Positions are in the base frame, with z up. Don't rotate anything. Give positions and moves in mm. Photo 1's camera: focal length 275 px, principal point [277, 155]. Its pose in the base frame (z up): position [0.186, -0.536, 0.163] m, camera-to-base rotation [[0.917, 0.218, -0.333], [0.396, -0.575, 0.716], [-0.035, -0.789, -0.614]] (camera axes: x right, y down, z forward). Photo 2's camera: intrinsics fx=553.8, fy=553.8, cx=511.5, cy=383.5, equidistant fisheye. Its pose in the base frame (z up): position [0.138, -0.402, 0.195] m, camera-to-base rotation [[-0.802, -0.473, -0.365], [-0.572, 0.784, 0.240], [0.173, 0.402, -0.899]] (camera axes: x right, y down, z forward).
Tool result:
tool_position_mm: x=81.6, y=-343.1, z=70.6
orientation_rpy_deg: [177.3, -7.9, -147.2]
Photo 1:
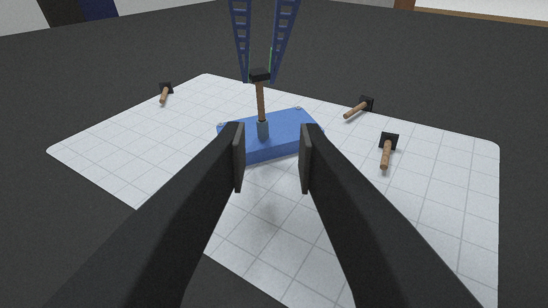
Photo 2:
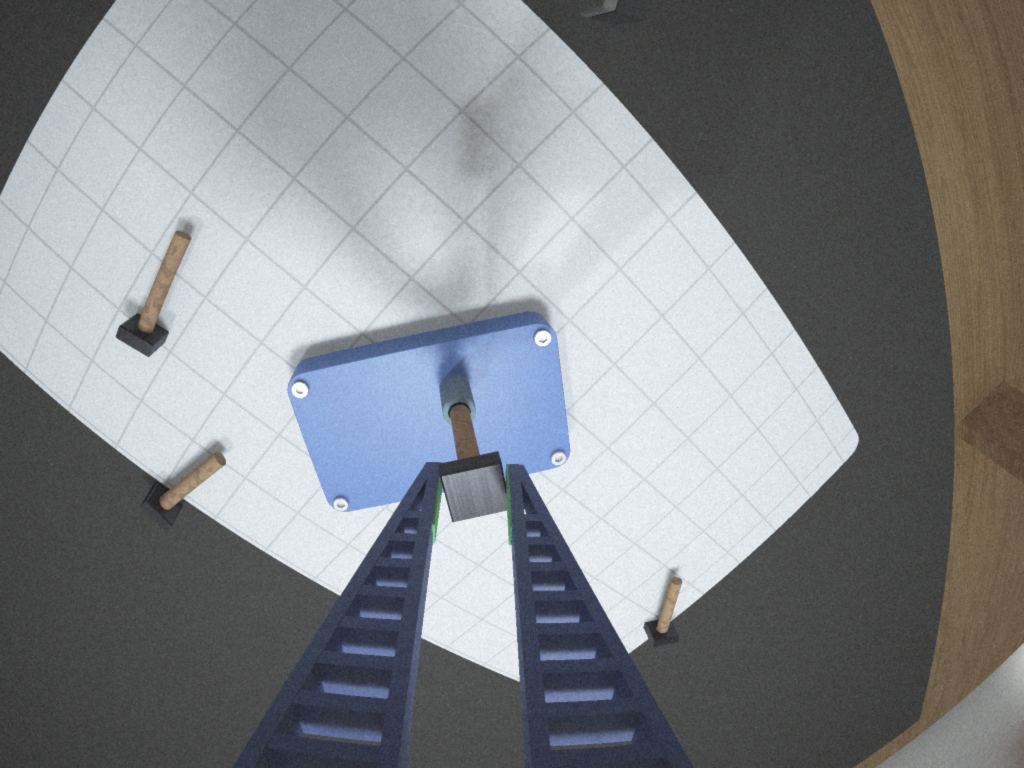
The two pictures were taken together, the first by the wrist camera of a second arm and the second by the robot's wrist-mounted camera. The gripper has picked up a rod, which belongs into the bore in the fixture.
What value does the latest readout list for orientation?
[177.3, -7.9, -147.2]

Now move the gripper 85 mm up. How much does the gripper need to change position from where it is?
x=0.0, y=0.0, z=85.0
